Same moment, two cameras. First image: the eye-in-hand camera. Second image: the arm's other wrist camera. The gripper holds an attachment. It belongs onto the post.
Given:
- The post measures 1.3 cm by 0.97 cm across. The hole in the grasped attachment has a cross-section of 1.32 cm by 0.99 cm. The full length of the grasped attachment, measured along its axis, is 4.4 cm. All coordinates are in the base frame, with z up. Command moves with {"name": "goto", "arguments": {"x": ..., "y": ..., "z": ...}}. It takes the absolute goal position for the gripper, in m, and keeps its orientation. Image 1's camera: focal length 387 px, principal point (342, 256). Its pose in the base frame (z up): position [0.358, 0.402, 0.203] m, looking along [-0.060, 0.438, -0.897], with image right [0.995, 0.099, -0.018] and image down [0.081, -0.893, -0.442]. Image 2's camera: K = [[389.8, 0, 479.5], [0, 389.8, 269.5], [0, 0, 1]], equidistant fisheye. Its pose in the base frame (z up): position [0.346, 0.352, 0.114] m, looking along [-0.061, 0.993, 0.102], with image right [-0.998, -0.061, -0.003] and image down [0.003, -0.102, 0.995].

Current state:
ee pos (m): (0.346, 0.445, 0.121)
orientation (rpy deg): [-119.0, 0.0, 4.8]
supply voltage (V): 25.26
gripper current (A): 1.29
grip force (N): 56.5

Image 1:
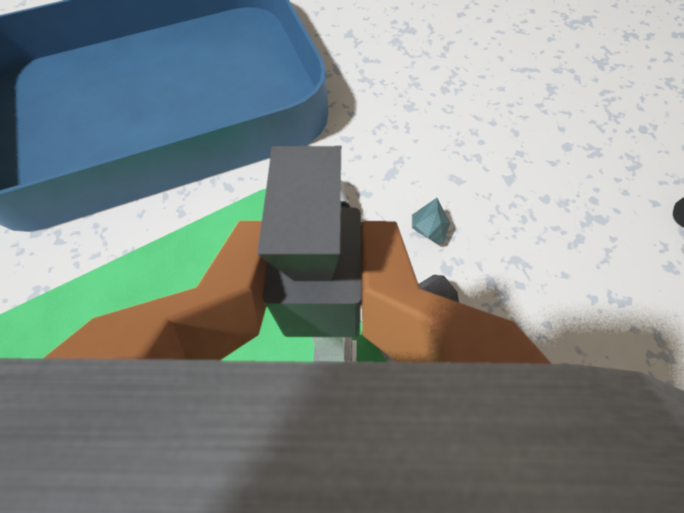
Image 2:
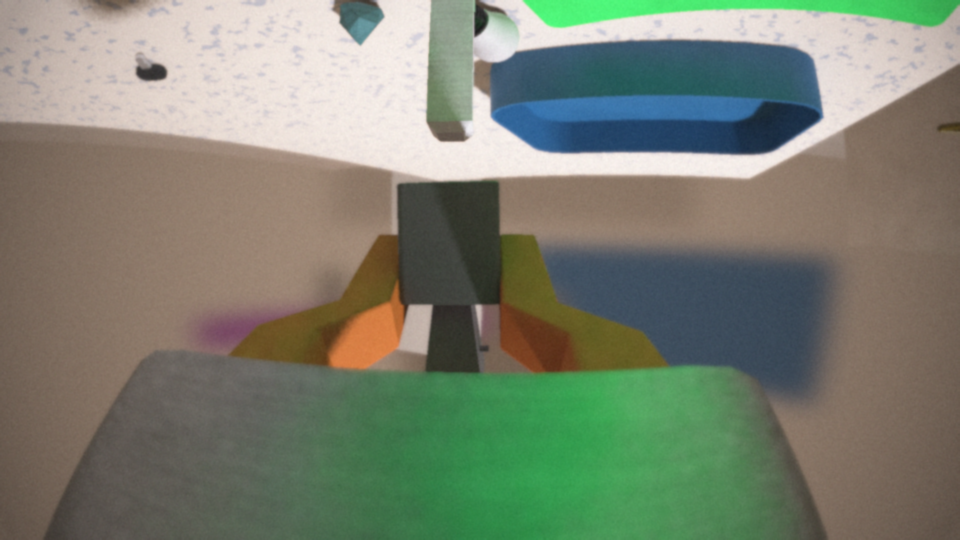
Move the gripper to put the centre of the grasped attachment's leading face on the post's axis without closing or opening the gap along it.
{"name": "goto", "arguments": {"x": 0.346, "y": 0.445, "z": 0.121}}
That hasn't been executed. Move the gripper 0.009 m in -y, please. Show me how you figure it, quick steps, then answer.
Now at (0.346, 0.445, 0.121)
Move by (0.000, -0.009, 0.000)
x: 0.346 + 0.000 = 0.346
y: 0.445 - 0.009 = 0.436
z: 0.121 + 0.000 = 0.121
So: {"name": "goto", "arguments": {"x": 0.346, "y": 0.436, "z": 0.121}}
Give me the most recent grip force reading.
56.5 N
